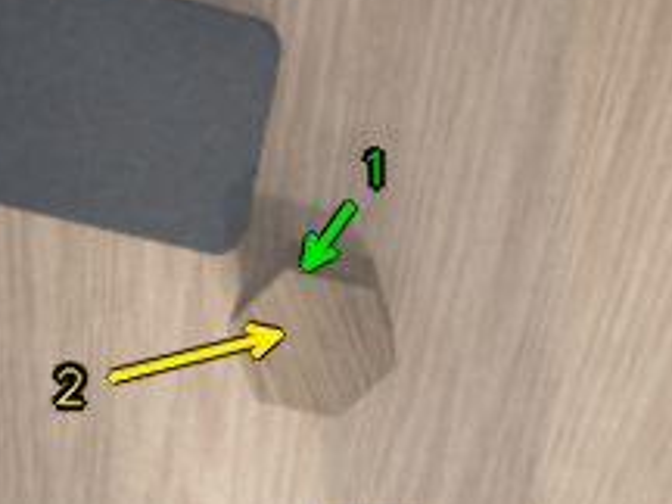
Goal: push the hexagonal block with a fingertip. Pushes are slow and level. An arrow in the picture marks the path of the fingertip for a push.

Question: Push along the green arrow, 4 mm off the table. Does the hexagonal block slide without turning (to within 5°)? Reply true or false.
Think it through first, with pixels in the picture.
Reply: The push goes from (350, 206) to (307, 265).
In the picture, it goes mostly down.
The center of mass is at (314, 328). Projected to the push's height, it's at (316, 316).
The push's line passes left of the center of mass.
Pushing down, left of the center of mass, turns it counterclockwise.
Answer: false
